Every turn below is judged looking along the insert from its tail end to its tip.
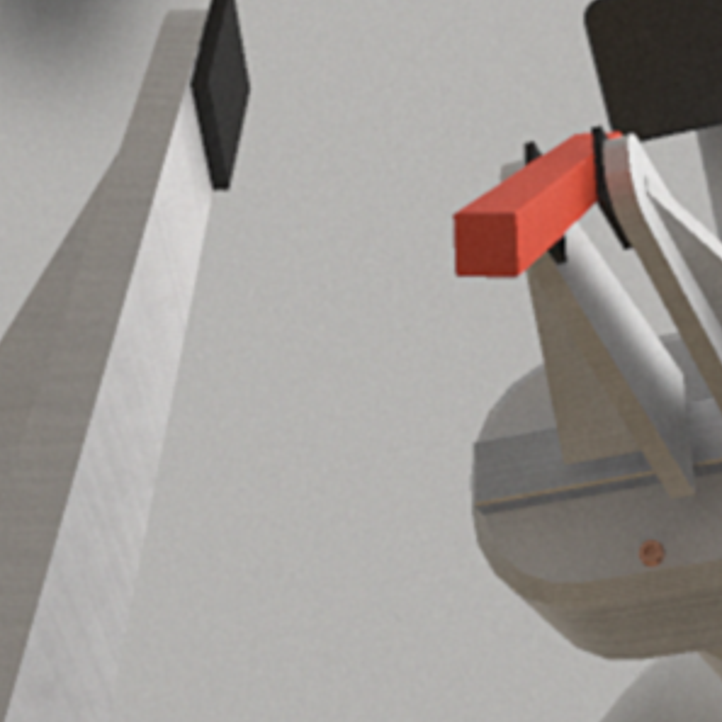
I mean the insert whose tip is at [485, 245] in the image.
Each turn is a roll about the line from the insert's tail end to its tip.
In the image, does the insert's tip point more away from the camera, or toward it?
toward

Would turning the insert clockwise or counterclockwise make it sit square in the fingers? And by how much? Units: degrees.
12° clockwise
